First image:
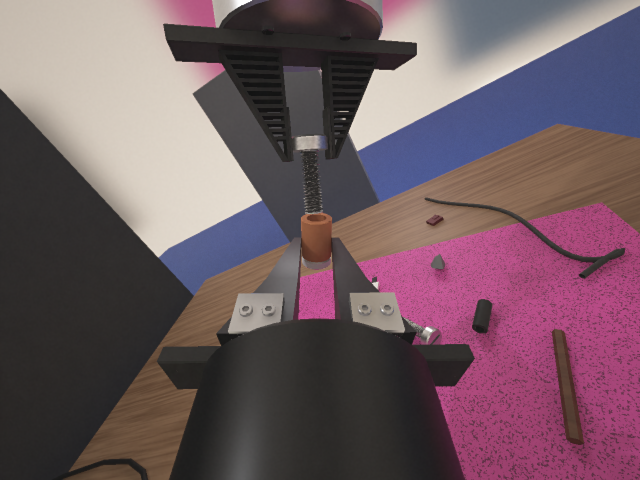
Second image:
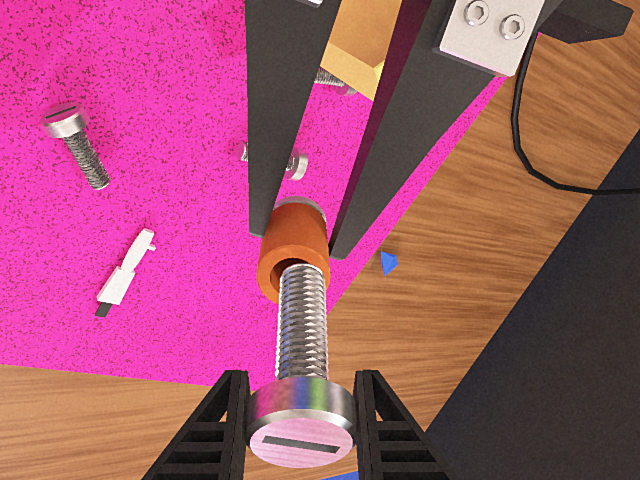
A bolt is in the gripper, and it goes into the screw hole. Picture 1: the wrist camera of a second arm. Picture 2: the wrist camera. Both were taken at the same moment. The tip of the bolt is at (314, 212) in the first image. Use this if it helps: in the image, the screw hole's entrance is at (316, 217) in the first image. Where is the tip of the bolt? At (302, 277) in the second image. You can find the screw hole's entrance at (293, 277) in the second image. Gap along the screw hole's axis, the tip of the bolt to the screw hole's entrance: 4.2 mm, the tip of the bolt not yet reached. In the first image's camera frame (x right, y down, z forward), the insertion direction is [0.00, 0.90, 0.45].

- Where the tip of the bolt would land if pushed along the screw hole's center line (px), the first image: (314, 220)
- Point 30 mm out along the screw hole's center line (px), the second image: (289, 368)
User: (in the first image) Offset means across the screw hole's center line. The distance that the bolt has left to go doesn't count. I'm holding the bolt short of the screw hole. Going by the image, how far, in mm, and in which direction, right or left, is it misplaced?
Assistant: 1 mm, left
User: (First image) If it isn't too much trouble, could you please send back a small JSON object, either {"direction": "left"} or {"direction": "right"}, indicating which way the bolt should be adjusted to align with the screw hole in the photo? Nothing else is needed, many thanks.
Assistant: {"direction": "right"}
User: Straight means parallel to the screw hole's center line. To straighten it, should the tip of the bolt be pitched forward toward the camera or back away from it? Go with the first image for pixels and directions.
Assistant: The tip should be pitched back away from the camera.
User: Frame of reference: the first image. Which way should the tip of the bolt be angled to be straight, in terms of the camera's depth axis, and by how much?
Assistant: Away from the camera, 12°
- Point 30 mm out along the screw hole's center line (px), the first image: (316, 162)
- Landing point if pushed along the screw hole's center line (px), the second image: (302, 267)
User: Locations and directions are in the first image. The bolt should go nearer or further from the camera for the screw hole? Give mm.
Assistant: Further, 3 mm.
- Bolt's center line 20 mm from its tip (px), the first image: (311, 174)
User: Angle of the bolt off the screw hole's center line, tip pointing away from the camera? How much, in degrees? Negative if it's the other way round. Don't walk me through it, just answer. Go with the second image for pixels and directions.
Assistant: -13
